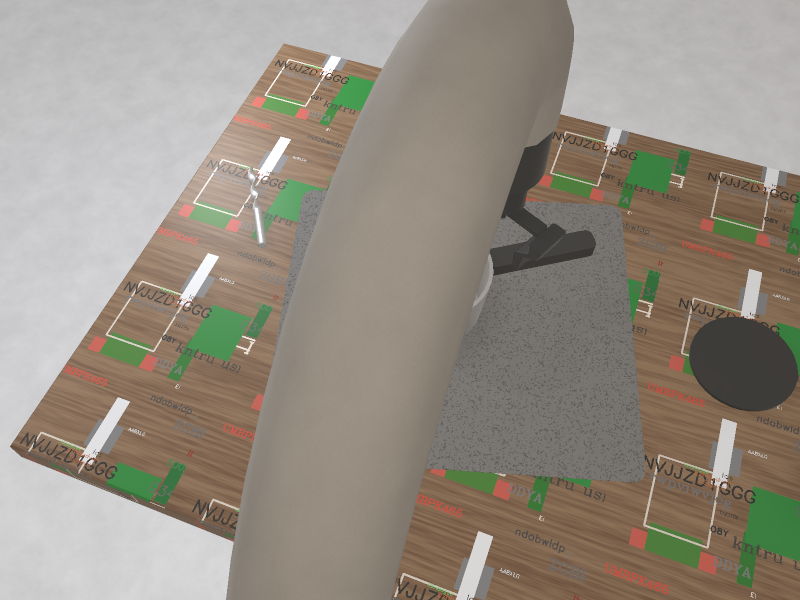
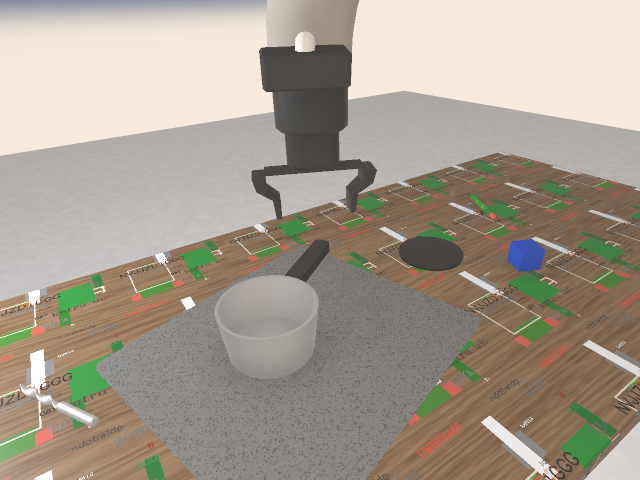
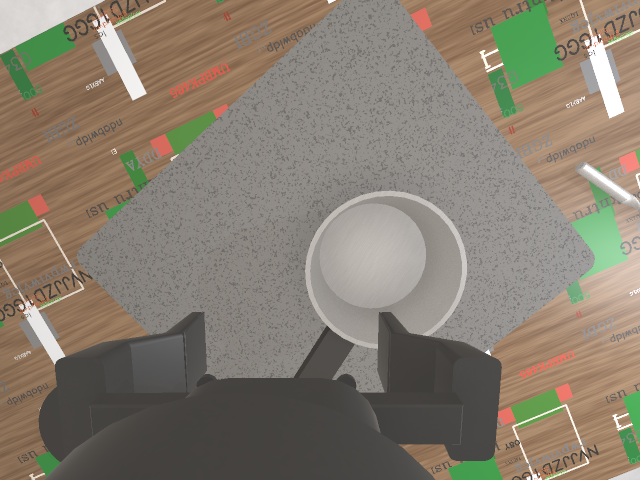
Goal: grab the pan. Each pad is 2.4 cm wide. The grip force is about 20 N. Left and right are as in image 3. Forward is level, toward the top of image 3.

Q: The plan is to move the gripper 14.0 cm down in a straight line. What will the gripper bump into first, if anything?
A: Nothing
